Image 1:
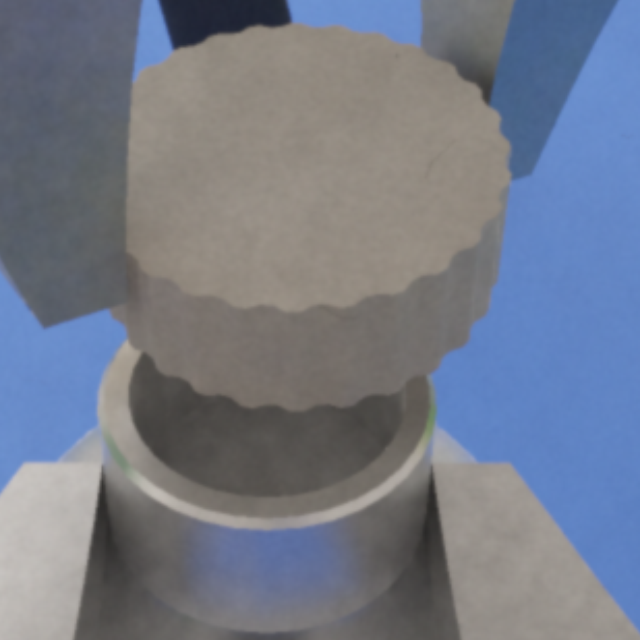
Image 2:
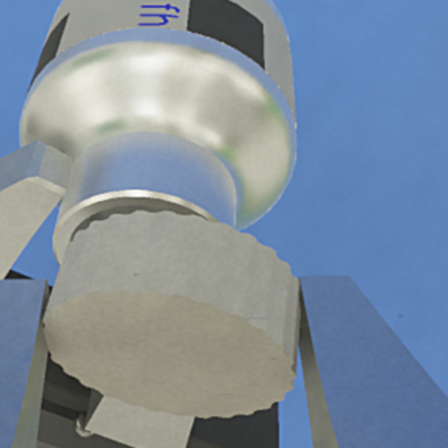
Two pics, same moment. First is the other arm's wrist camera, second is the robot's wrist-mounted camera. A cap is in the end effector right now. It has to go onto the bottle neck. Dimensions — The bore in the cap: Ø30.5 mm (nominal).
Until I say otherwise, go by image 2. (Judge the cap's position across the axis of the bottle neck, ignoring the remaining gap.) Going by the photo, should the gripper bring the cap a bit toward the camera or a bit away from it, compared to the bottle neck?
A bit away from the camera, 6 mm.
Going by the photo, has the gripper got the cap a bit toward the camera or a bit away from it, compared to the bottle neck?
A bit toward the camera, 6 mm.
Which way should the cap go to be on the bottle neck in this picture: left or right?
left
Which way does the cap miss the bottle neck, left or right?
right
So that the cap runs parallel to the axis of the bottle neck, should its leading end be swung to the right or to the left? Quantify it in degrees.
Left, 6°
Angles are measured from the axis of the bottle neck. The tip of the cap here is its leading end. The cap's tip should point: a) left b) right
a
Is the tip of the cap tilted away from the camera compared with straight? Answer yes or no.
no
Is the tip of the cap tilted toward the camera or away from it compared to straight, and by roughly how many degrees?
Toward the camera, 6°
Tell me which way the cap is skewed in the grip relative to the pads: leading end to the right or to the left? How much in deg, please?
Right, 11°
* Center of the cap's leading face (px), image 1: (298, 247)
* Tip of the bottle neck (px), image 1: (267, 386)
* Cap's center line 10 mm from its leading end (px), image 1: (295, 164)
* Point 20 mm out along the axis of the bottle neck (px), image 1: (267, 201)
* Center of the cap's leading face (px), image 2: (180, 284)
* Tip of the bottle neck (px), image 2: (143, 256)
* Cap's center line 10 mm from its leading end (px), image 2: (168, 347)
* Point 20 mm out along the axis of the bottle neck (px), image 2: (127, 371)
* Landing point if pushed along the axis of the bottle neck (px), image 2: (184, 236)
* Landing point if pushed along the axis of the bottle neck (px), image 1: (297, 323)
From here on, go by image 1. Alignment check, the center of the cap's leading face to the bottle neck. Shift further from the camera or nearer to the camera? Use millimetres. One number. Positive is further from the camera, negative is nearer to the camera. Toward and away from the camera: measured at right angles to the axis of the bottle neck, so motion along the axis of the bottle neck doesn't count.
-8
